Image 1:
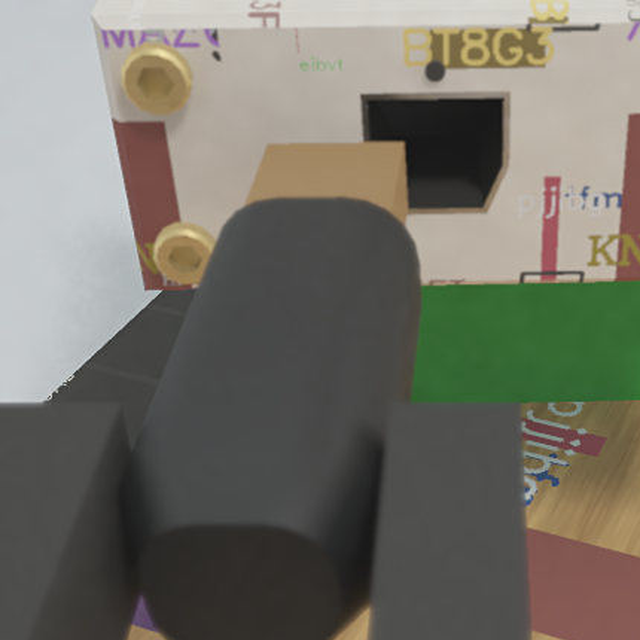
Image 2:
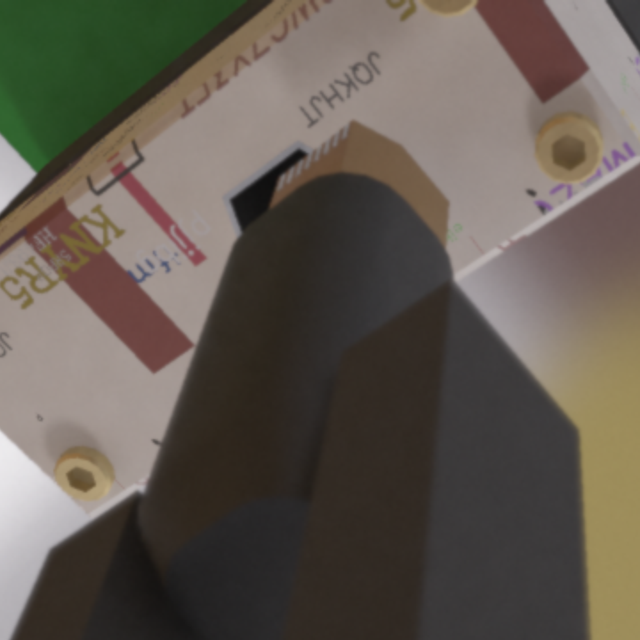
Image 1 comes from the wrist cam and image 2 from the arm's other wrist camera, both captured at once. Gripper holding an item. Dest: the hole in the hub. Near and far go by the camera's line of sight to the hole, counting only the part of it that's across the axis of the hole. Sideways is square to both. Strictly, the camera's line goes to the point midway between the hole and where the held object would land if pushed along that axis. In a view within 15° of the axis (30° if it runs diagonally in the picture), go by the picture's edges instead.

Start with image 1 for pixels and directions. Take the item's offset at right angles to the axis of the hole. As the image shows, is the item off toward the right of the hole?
No
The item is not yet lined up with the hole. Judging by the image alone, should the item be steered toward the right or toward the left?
Toward the right
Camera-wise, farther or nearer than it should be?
Farther
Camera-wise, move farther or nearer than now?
Nearer
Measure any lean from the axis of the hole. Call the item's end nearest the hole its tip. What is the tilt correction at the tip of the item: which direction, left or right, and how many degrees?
Left, 4°
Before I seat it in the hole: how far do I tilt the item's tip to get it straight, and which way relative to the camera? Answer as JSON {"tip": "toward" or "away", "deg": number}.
{"tip": "toward", "deg": 3}
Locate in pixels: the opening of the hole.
(436,155)
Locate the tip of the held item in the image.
(341,198)
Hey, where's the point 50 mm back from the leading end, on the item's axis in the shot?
(261,514)
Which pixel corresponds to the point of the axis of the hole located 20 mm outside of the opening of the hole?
(440,257)
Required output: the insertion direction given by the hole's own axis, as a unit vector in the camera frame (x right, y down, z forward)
[-0.04, -0.67, 0.74]
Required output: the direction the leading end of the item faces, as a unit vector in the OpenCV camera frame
[0.03, -0.62, 0.78]
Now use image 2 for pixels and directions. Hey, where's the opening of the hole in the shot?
(303,221)
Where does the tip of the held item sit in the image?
(357,194)
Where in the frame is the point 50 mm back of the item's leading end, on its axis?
(294,507)
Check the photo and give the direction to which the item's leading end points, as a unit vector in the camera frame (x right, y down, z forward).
[-0.02, -0.60, 0.80]
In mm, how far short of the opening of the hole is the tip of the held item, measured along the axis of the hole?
7.5 mm
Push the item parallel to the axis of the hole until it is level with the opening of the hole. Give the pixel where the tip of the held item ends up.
(370,165)
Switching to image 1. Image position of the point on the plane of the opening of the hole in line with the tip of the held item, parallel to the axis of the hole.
(343,162)
